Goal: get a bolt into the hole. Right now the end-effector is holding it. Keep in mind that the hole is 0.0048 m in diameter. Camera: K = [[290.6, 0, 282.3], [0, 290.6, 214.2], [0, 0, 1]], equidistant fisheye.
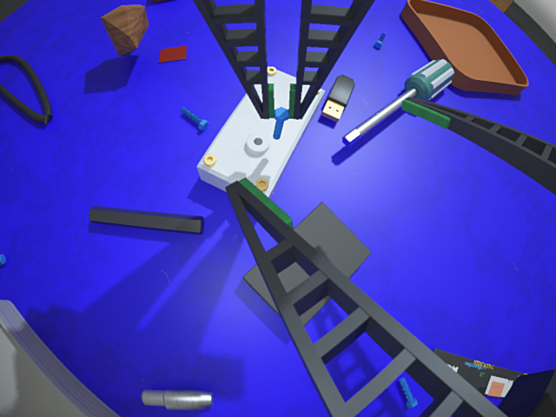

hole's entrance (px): (258, 141)
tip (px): (276, 136)
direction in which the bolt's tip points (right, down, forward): [-0.13, 0.27, 0.95]
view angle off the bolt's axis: 32°
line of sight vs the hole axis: 30°
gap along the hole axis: 8.5 mm
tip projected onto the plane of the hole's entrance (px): (274, 145)
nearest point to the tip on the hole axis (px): (259, 133)
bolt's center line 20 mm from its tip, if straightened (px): (281, 113)
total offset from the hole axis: 9.0 mm
